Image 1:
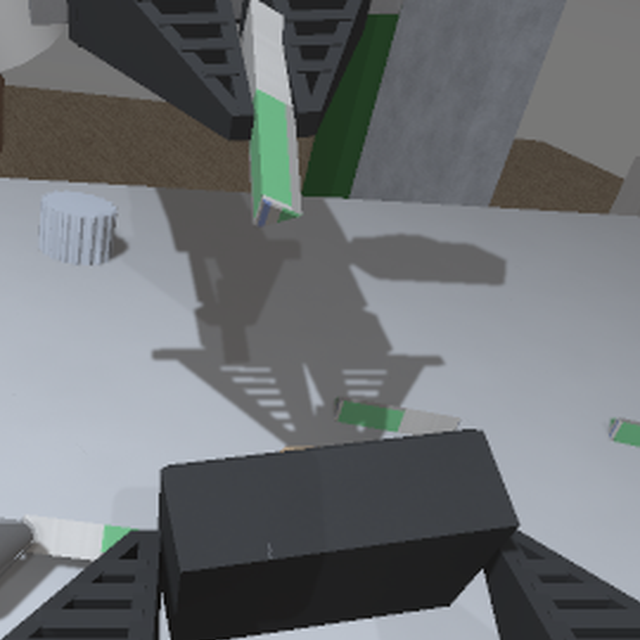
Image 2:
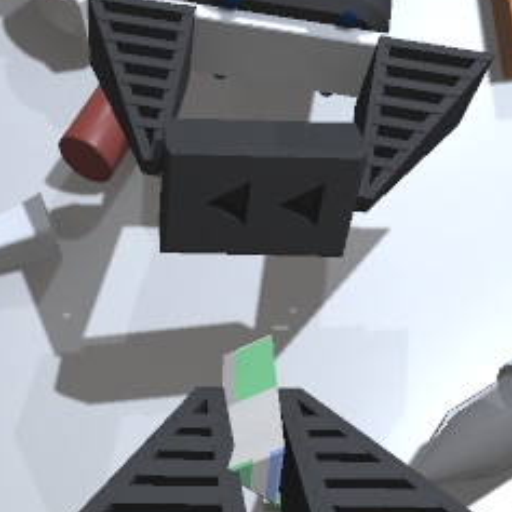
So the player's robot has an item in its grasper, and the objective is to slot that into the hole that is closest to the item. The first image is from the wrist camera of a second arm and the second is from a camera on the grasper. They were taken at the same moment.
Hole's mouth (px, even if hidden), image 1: (345, 485)
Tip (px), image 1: (272, 216)
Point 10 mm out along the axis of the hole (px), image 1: (330, 436)
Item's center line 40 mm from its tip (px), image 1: (261, 39)
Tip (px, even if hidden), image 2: (253, 356)
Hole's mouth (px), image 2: (233, 203)
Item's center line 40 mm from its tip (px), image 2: (259, 457)
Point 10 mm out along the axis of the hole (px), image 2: (237, 223)
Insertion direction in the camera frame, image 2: [0.01, -0.69, 0.72]
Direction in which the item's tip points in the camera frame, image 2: [0.12, -0.46, 0.88]
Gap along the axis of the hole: 62.8 mm
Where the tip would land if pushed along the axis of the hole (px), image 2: (227, 203)
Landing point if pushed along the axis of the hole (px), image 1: (354, 484)

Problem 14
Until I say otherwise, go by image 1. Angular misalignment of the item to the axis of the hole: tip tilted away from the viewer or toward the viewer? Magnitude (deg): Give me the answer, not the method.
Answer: Away, 12.8 degrees

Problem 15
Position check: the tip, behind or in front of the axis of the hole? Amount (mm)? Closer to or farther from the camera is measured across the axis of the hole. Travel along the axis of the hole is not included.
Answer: Behind, 0.5 mm

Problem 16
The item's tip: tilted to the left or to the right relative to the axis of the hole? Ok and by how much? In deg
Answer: Left, 12.0 degrees

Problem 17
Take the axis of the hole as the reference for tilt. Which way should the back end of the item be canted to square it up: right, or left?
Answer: It should be canted left.

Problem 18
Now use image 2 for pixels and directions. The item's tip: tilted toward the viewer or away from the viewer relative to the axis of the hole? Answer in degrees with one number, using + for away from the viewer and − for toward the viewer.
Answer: 17.3

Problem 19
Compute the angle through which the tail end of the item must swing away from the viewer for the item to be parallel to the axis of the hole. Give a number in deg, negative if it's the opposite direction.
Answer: 17.3
